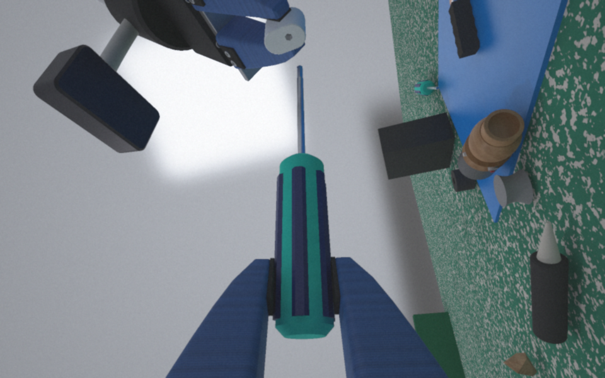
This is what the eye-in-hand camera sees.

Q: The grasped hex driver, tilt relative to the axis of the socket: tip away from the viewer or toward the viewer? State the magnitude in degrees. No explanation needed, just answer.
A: 0.4 deg toward
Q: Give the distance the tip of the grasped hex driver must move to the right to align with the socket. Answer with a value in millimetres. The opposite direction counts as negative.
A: -5.9
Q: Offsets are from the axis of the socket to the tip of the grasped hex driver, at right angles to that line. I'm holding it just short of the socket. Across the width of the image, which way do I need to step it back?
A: To the left.
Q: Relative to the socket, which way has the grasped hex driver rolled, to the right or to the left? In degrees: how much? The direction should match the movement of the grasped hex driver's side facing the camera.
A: Can't tell exactly from this view: somewhere between 15.0 deg right and 50.0 deg right. A closer look or another angle would help.
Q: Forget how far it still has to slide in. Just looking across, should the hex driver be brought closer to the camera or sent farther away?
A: closer
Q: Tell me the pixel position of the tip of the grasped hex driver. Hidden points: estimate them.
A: (299, 67)
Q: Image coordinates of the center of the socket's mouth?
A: (288, 37)
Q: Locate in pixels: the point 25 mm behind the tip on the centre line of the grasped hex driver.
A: (300, 98)
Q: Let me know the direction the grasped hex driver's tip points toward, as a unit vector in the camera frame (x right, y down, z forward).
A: [-0.02, -0.85, 0.52]
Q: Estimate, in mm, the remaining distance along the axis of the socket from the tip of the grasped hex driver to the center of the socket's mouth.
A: 0.2 mm
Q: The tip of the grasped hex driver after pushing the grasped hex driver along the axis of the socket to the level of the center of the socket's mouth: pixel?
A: (299, 67)
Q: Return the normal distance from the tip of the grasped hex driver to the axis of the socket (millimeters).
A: 19.2
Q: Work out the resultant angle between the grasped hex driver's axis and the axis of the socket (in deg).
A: 0.4
